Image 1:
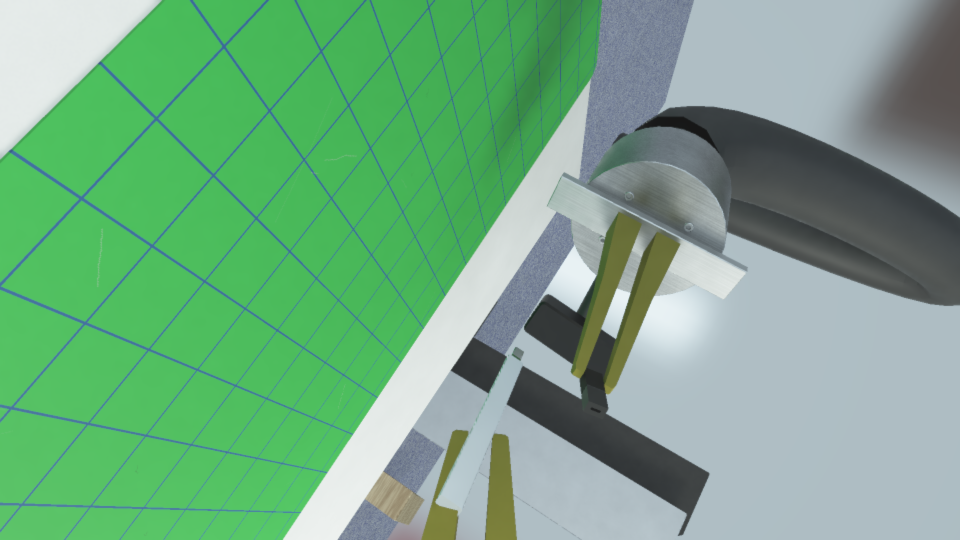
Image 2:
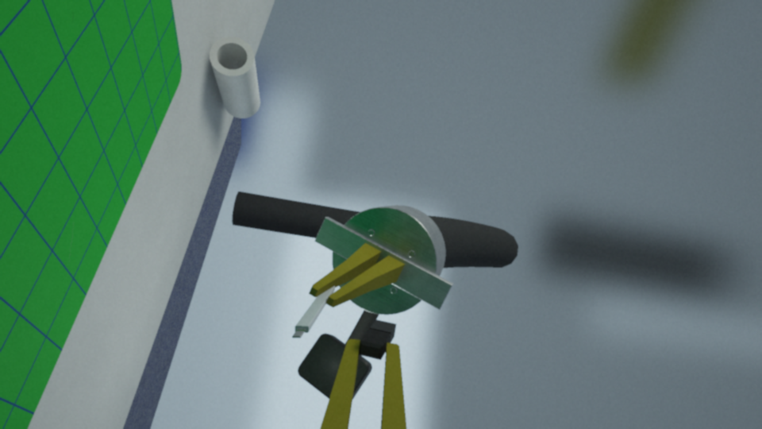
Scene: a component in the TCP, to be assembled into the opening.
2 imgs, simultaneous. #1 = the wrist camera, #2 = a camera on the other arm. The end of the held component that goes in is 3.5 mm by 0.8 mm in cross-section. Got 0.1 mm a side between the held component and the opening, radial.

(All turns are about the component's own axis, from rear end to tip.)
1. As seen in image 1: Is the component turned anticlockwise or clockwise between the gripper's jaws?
clockwise

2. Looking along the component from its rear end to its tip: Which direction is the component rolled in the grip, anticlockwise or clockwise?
clockwise
